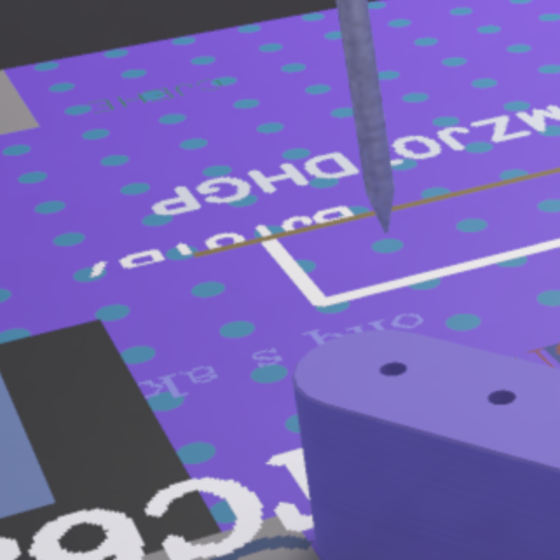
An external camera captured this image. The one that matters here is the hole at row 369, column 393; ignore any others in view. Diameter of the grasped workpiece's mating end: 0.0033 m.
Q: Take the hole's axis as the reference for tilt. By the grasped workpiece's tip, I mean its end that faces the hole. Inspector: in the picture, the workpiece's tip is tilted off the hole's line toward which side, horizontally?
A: Right
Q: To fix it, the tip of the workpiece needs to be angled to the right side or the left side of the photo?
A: It needs to be angled to the left side.
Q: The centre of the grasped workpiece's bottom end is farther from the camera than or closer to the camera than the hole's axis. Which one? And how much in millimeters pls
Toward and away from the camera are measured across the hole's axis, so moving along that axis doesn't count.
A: 18.4 mm closer
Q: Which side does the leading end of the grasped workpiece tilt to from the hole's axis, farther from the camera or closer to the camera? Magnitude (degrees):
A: 5 degrees closer
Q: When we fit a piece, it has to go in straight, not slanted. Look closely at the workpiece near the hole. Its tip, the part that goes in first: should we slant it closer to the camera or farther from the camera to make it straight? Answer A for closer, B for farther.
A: B
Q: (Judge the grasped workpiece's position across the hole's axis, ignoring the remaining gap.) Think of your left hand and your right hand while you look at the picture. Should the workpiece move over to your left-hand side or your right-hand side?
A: It should move over to the left-hand side.
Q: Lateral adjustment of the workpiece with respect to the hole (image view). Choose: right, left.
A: Left
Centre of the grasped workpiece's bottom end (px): (386, 232)
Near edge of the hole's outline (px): (394, 376)
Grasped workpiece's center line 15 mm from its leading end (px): (366, 101)
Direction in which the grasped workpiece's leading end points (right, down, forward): [0.10, 0.87, 0.48]
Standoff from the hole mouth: 28.2 mm
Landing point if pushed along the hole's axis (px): (407, 442)
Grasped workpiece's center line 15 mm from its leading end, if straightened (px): (373, 104)
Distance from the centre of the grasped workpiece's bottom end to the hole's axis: 18.4 mm
